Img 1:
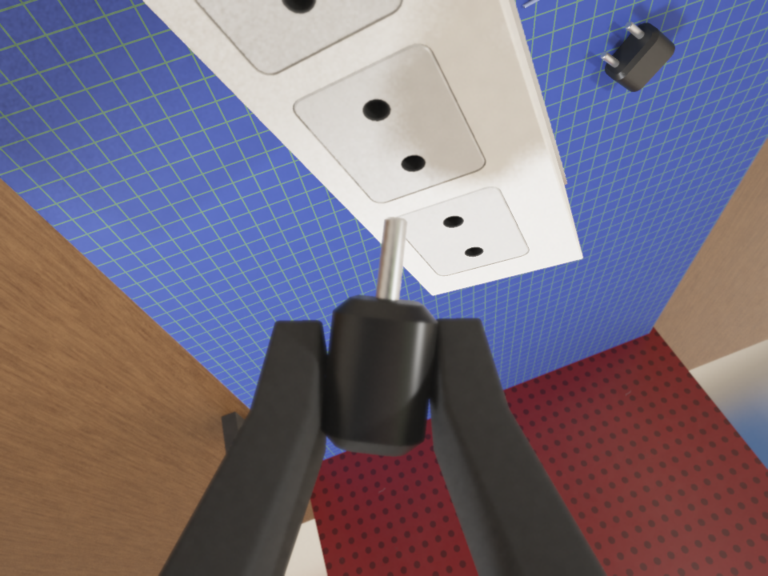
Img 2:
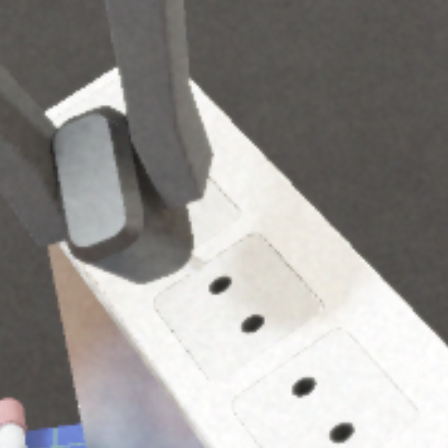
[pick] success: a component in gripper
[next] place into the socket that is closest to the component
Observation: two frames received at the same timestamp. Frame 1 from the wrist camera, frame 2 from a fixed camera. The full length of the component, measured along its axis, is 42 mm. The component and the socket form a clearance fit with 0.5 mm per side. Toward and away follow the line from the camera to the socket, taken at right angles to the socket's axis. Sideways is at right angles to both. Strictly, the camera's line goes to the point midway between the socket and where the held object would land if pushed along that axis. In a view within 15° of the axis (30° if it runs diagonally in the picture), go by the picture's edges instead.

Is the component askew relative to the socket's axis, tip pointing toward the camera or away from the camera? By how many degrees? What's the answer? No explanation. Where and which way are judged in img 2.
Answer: away, 24 degrees
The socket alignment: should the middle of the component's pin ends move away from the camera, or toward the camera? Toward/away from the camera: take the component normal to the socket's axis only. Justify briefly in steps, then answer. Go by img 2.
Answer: Img 2: tip at (188, 228), socket at (235, 304)
Img 1: tip at (395, 224), socket at (396, 138)
Let g be the gap along the axis, d the offset away from img 2's camera, and s the offset to the right in img 2
s ≈ -0.3 mm
In img 2 it looks 20.7 mm out along the axis: 0.77 g + 0.64 d = 20.7
In img 1 it looks 16.8 mm out along the axis: 0.71 g - 0.67 d - 0.23 s = 16.8
Solving: g = 25.3 mm, d = 1.9 mm
Answer: toward
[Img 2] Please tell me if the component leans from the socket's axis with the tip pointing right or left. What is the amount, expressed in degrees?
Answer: right, 17 degrees
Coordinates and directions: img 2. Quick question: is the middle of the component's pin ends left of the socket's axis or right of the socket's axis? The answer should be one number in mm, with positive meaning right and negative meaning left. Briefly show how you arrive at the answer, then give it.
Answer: Tip at (188, 228), socket at (235, 304)
Gap along the axis ≈ 25.3 mm
Pushed straight in, it lands at (232, 300)
Its miss has a component of 1.5 px left
Scale that way ≈ 4.17 px/mm
Offset = 1.5 / 4.17 = 0.4 mm
Answer: -0.4
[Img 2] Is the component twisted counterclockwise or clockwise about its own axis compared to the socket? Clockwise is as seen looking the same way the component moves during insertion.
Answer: clockwise
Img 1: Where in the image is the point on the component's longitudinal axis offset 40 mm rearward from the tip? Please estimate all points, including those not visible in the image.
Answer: (373, 420)
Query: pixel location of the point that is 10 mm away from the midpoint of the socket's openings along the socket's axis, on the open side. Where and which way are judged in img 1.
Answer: (397, 172)
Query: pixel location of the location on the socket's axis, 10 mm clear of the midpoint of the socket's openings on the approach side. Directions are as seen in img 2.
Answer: (219, 276)
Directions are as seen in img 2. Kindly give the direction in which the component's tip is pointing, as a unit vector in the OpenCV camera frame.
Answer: [0.35, 0.23, 0.91]
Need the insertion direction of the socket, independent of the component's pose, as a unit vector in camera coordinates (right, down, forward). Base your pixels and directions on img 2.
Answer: [0.30, 0.67, 0.68]
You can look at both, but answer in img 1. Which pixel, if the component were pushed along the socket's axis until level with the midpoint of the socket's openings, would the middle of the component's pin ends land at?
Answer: (391, 133)
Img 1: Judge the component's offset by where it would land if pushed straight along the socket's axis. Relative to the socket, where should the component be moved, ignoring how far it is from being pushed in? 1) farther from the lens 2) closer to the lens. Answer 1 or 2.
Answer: 1
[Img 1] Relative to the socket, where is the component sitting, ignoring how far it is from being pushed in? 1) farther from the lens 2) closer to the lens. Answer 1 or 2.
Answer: 2
